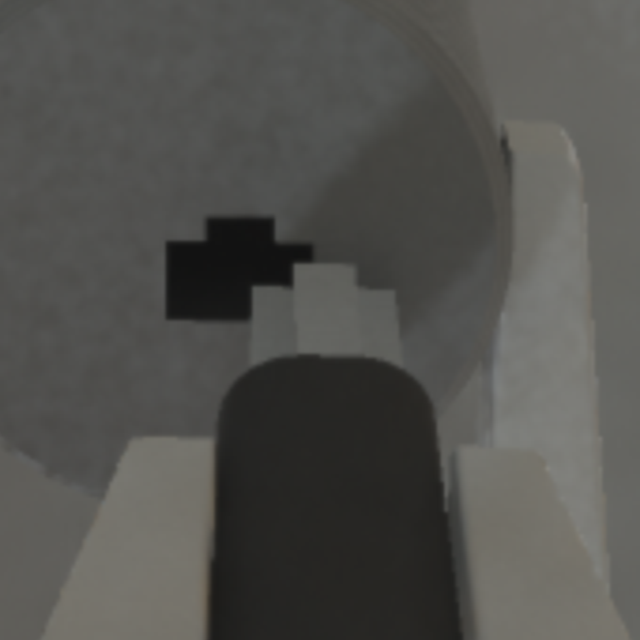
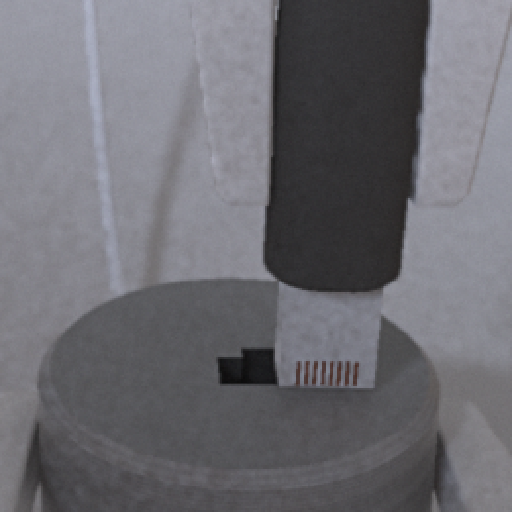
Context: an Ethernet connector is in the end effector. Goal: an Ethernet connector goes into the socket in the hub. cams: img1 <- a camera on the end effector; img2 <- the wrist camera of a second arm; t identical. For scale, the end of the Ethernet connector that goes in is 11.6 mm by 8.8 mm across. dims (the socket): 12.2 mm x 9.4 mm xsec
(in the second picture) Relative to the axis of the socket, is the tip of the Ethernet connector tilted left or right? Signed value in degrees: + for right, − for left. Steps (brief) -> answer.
Tip at [322, 373]
30 mm back along its center line: [340, 152]
If it were straight, that would be at [333, 145]
The difference has a component of 6.5 px right
At about 8.65 px/mm, that's 6.5 / 8.65 = 0.8 mm
Its back end leans asin(0.8 / 30) = 2° that way, so its tip points left
So: -2

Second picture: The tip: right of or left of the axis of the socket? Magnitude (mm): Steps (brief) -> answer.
Tip at [322, 373], socket at [266, 370]
Gap along the axis ≈ 1.2 mm
Pushed straight in, it lands at [322, 382]
Its miss has a component of 56.7 px right
Scale that way ≈ 7.98 px/mm
Offset = 56.7 / 7.98 = 7.1 mm
So: Right, 7.1 mm

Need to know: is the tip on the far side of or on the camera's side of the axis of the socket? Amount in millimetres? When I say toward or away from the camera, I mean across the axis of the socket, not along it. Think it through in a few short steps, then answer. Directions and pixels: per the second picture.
The second picture: tip at [322, 373], socket at [266, 370]
The first picture: tip at [322, 321], socket at [239, 281]
Let g be the gap along the axis, d the offset away from the second picture's camera, and s the offset to the right in the second picture
s ≈ 7.1 mm
In the second picture it looks 0.0 mm out along the axis: 0.87 g + 0.49 d - 0.01 s = 0.0
In the first picture it looks 2.8 mm out along the axis: 0.44 g - 0.9 d + 0.07 s = 2.8
Solving: g = 1.2 mm, d = -2.0 mm
So: Camera's side, 2.0 mm

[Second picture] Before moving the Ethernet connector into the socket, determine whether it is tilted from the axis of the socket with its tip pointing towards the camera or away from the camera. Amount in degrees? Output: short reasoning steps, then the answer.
If it were straight, the Ethernet connector would be seen about 60° from end-on
It's seen about 57° from end-on
Its back end leans 60 - 57 = 3° towards the camera, so its tip points away from the camera
So: Away, 3°
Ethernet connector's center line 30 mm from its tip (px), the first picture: [331, 549]
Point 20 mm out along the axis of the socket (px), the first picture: [232, 403]
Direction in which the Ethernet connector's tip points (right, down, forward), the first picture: [0.00, -0.32, 0.95]
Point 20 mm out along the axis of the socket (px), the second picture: [270, 224]
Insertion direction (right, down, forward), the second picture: [-0.01, 0.96, 0.28]
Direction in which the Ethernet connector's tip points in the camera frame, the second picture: [-0.03, 0.94, 0.35]
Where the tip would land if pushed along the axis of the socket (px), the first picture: [321, 315]

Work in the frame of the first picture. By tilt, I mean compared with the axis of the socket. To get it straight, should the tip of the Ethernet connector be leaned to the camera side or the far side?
Lean it 4° to the far side.

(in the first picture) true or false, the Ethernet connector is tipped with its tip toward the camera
true
